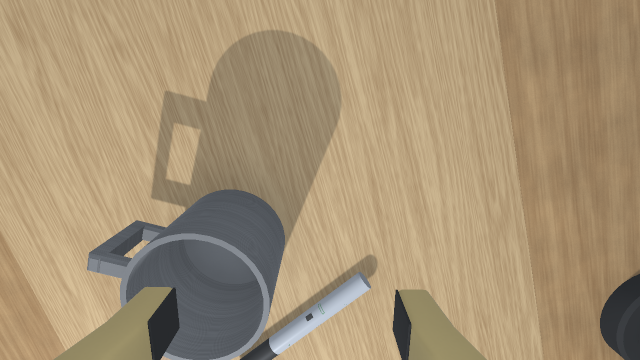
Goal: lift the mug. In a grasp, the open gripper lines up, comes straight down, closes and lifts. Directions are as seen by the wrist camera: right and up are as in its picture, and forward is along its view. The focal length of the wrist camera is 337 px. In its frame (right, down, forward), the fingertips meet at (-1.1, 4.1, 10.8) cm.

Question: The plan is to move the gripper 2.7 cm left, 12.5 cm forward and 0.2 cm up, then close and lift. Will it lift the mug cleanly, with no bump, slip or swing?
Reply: Yes.

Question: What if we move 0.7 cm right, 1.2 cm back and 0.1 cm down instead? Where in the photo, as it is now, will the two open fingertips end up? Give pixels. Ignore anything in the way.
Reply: (183, 326) and (426, 328)

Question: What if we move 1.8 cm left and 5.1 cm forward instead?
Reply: (184, 266) and (331, 268)

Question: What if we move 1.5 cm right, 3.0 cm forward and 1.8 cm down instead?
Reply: (245, 325) and (414, 327)

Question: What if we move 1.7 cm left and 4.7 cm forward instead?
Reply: (183, 268) and (334, 270)

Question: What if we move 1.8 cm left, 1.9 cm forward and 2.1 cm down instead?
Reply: (150, 343) and (334, 345)

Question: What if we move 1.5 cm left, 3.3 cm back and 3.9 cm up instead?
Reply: (44, 187) and (358, 191)
